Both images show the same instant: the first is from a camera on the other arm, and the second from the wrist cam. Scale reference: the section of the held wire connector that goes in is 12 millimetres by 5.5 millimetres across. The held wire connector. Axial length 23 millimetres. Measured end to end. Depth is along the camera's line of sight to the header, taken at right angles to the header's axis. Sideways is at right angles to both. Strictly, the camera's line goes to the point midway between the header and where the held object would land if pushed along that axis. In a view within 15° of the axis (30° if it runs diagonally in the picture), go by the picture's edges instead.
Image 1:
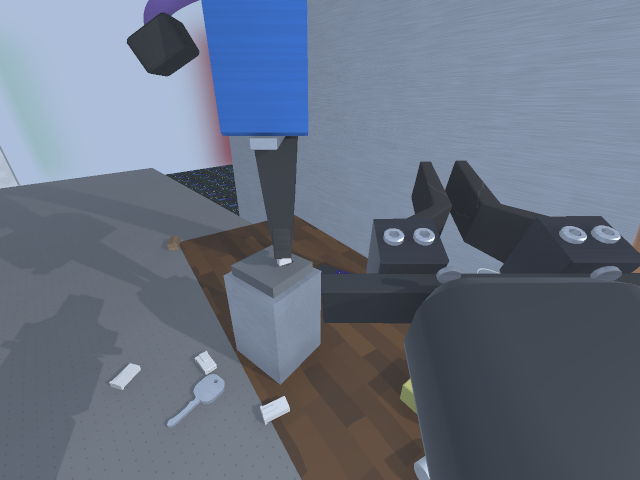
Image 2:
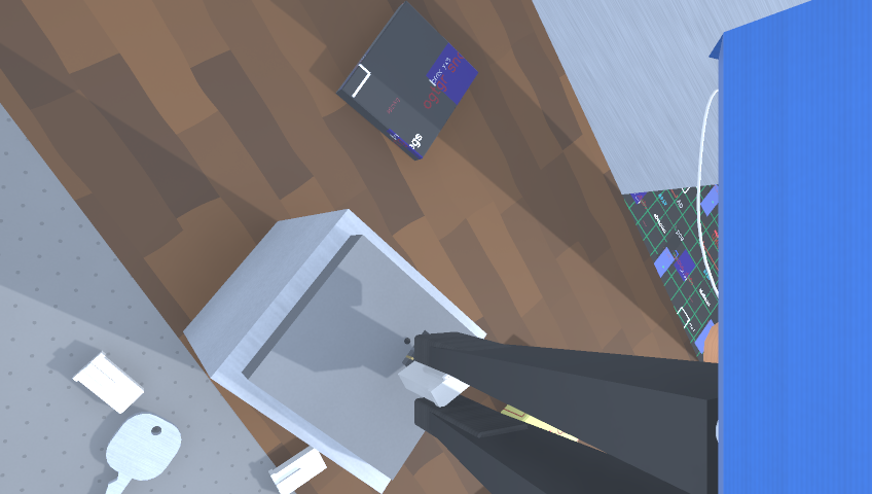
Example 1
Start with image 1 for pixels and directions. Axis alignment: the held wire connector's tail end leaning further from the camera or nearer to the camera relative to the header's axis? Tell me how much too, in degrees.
0.0°
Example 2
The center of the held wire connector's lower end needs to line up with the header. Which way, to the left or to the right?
right
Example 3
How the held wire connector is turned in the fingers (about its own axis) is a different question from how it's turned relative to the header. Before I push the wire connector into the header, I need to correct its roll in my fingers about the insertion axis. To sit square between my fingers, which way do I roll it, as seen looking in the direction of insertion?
Clockwise
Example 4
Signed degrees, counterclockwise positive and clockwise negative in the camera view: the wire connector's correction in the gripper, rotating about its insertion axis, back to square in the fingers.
-30.2°
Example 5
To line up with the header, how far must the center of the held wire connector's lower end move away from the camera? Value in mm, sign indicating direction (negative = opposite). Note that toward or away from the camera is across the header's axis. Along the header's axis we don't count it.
+4.4
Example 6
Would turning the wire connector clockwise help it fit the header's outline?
No.
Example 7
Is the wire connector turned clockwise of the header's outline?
Yes.
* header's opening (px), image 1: (287, 263)
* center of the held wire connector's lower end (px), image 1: (284, 263)
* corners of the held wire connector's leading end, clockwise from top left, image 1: (277, 263), (288, 260), (291, 262), (279, 266)
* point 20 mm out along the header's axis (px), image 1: (286, 244)
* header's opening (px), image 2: (420, 351)
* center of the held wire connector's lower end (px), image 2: (416, 369)
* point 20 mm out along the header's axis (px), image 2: (451, 363)
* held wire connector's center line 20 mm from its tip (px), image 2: (448, 382)
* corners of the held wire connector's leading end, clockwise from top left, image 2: (397, 373), (427, 350), (435, 365), (405, 388)
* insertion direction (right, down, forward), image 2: [-0.47, 0.00, 0.88]
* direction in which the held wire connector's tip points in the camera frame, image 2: [-0.47, 0.00, 0.88]
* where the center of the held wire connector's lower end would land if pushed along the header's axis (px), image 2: (412, 367)
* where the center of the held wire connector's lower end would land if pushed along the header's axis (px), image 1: (284, 265)
